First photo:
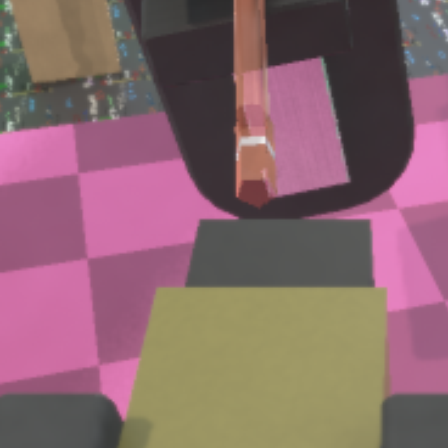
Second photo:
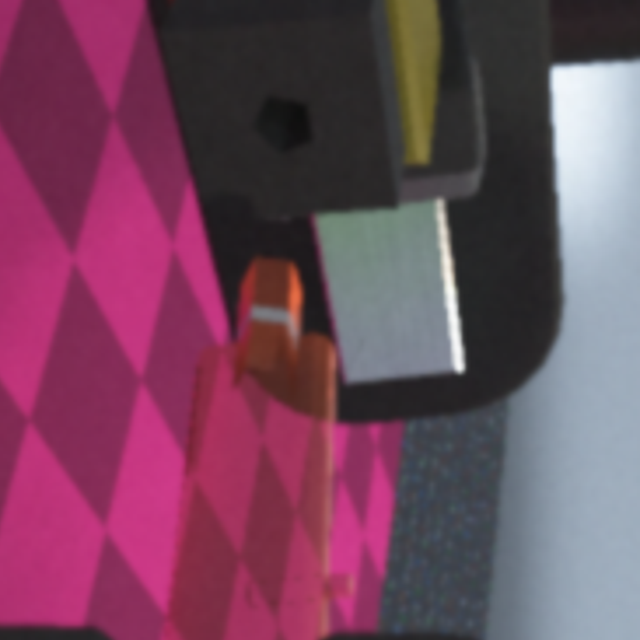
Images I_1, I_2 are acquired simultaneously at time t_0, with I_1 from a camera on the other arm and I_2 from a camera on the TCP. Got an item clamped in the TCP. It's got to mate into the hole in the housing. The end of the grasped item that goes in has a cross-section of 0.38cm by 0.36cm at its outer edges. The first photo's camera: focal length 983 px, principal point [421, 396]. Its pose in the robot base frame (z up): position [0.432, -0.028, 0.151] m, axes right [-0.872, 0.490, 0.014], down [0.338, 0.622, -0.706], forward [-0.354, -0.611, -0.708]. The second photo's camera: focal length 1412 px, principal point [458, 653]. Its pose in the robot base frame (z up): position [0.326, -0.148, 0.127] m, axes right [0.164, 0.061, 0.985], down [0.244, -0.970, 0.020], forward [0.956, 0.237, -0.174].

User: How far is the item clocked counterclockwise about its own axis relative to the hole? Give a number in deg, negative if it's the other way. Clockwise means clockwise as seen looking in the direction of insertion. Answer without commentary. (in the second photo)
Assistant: +1

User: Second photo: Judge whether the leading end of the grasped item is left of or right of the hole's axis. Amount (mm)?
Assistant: right, 2 mm

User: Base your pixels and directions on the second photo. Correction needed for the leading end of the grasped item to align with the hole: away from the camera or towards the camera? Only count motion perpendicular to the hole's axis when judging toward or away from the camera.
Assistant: towards

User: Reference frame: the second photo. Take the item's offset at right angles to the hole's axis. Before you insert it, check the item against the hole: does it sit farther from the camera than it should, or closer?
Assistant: Farther

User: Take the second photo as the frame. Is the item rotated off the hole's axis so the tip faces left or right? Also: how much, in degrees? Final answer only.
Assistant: left, 6°

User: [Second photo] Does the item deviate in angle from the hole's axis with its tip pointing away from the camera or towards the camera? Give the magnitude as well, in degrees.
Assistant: towards, 5°
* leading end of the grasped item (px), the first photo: [256, 192]
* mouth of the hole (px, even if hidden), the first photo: [294, 281]
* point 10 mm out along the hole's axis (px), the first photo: [303, 206]
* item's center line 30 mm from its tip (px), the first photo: [250, 10]
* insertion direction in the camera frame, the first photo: [0.00, 0.77, -0.63]
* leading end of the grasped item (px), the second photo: [272, 278]
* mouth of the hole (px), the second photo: [284, 124]
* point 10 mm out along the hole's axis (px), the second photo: [265, 197]
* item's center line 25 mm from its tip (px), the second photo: [250, 572]
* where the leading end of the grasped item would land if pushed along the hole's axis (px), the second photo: [294, 186]
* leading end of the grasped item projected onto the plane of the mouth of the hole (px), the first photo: [241, 283]
